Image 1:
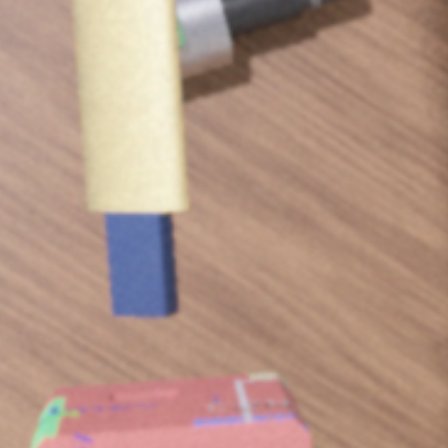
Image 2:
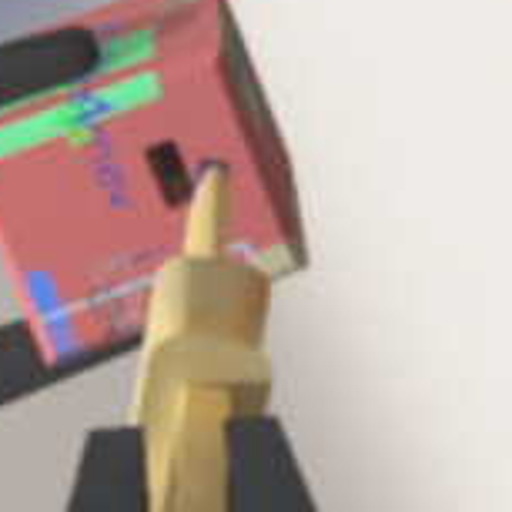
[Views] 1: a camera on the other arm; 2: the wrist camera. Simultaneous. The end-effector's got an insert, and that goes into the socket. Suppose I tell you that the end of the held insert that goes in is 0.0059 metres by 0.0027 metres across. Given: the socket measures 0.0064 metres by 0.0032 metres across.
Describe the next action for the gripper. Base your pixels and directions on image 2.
Twist the insert 31° counterclockwise, as seen from its tail end. Move the insert 3.4 mm left and 0.6 mm to the far side. Then push it straight in.
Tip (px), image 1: (145, 314)
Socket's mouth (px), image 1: (144, 395)
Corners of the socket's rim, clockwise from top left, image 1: (109, 394), (179, 389), (179, 395), (108, 400)
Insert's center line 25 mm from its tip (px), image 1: (125, 40)
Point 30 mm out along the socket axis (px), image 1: (119, 62)
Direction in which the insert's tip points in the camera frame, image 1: [0.05, 0.98, 0.19]
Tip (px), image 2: (209, 189)
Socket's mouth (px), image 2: (170, 174)
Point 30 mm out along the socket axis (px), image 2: (171, 280)
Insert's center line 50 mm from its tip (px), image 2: (198, 406)
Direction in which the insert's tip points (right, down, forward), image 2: [-0.05, -0.31, 0.95]
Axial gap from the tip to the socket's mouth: 6.9 mm
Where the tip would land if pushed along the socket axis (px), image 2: (207, 167)
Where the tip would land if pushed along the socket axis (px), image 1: (151, 388)
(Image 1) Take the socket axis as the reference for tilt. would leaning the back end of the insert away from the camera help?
yes
